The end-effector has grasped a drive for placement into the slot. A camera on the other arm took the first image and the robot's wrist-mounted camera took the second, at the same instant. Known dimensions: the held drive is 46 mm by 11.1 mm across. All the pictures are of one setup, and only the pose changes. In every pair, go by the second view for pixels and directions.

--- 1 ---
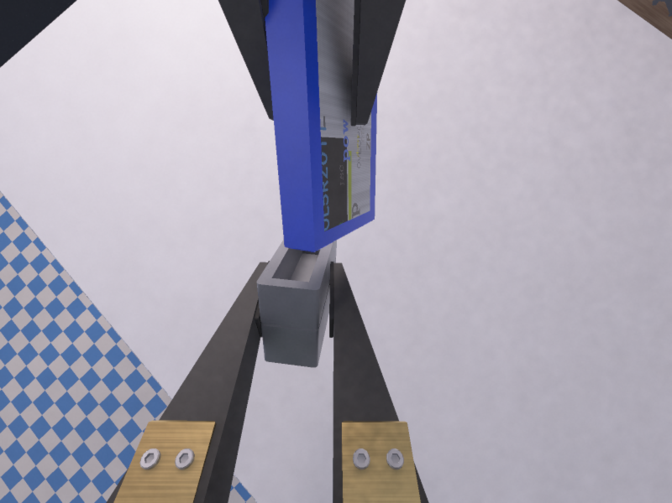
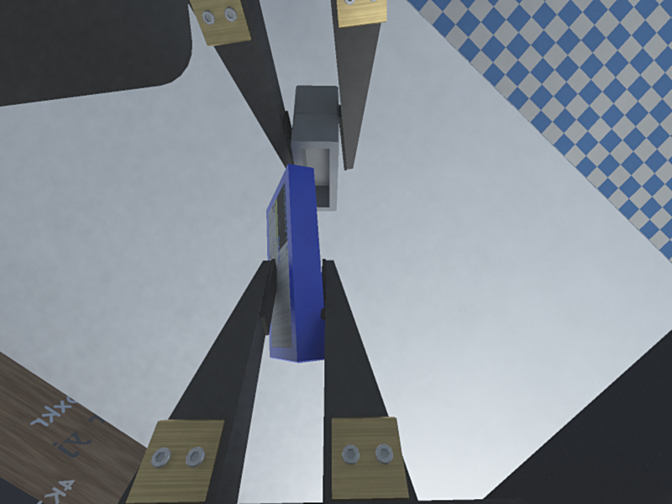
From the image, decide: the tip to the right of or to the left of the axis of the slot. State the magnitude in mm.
15.0 mm left

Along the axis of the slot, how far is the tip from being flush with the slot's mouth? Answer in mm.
13.2 mm

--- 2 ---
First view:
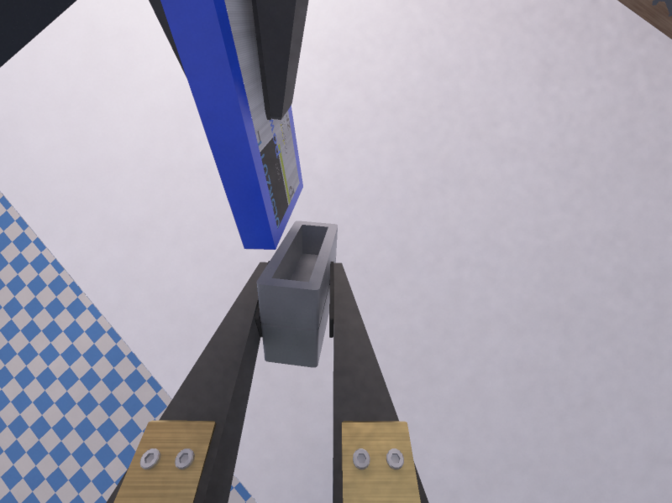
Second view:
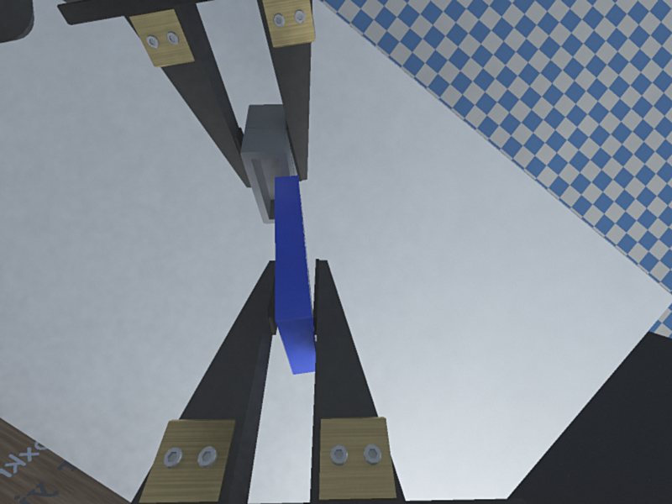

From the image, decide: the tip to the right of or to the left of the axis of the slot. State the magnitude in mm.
10.7 mm right

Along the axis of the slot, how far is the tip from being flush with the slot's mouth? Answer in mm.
13.8 mm

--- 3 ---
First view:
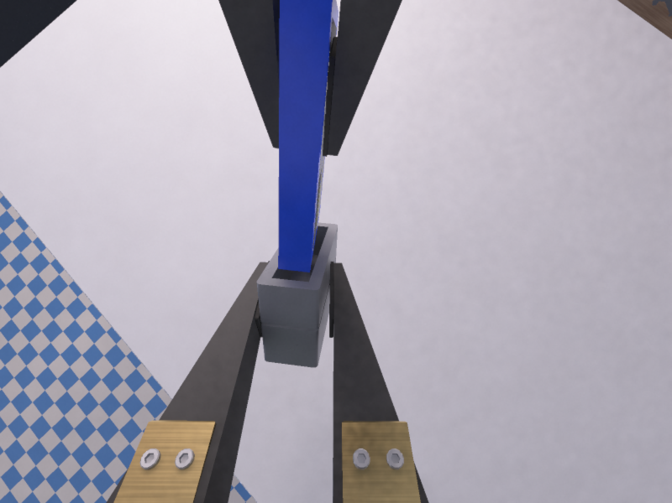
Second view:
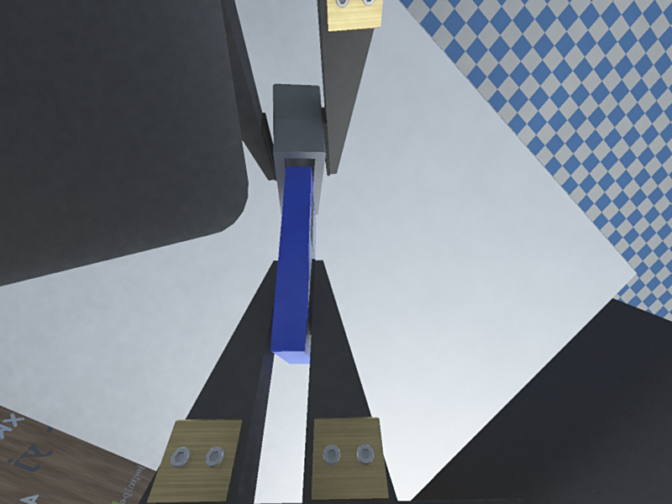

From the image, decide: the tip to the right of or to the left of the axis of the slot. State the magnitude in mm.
1.4 mm right

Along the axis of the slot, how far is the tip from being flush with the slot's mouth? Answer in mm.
3.9 mm

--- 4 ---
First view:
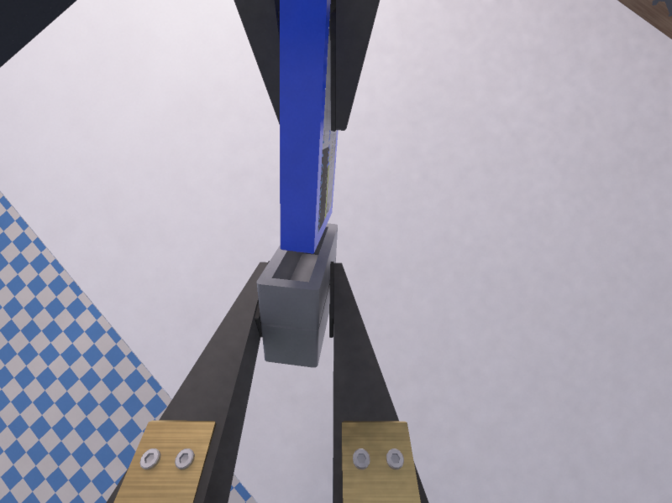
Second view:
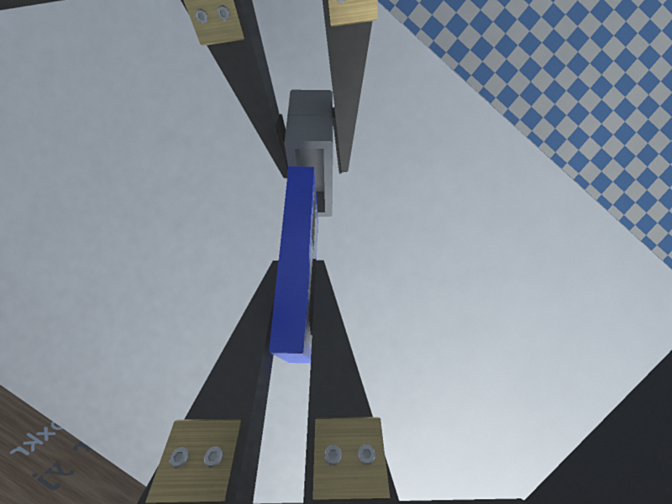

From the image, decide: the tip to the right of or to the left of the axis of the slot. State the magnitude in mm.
3.1 mm left

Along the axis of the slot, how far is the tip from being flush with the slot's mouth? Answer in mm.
10.1 mm

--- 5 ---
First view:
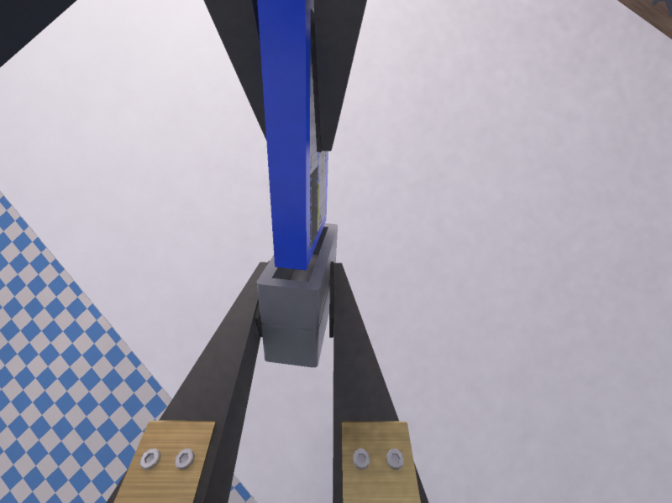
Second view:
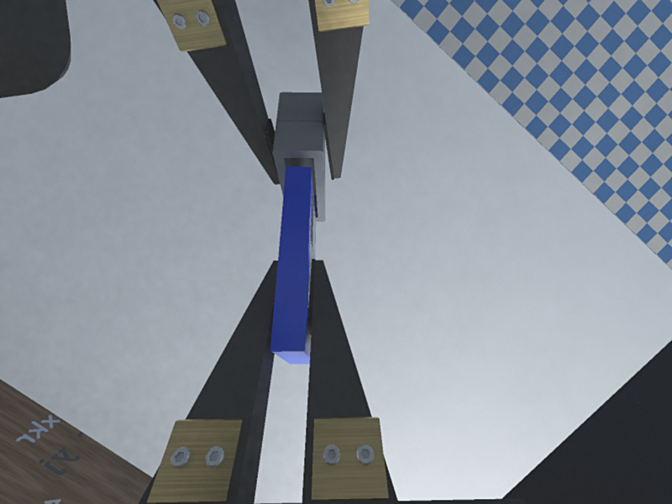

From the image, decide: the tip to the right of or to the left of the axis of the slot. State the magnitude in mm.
0.0 mm

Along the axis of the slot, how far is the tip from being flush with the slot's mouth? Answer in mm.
3.6 mm
